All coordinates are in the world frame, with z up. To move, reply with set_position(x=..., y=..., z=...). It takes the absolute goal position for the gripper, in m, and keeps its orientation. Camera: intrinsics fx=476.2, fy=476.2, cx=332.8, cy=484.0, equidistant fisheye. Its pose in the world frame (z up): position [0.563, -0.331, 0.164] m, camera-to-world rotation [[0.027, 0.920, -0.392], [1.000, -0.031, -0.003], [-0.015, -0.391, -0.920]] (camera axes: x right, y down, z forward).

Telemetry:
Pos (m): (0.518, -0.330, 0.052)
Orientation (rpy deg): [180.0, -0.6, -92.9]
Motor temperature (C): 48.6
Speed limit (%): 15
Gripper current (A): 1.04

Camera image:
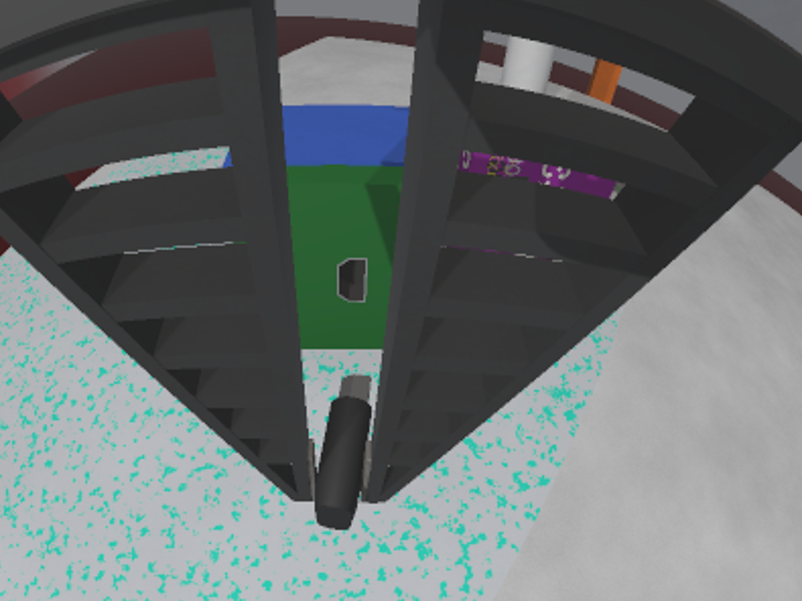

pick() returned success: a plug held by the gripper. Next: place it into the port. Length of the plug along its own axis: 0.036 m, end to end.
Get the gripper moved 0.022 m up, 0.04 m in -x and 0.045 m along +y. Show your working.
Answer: Now at (0.518, -0.330, 0.052)
Move by (-0.040, 0.045, 0.022)
x: 0.518 - 0.040 = 0.478
y: -0.330 + 0.045 = -0.285
z: 0.052 + 0.022 = 0.074
Answer: set_position(x=0.478, y=-0.285, z=0.074)
